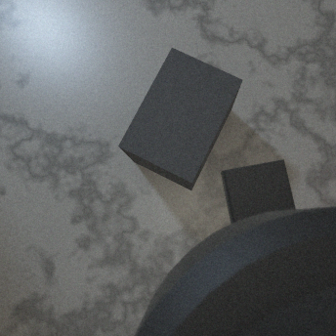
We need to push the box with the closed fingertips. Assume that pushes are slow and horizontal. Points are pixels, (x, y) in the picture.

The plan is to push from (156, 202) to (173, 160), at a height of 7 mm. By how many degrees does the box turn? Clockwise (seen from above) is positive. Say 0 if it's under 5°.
0
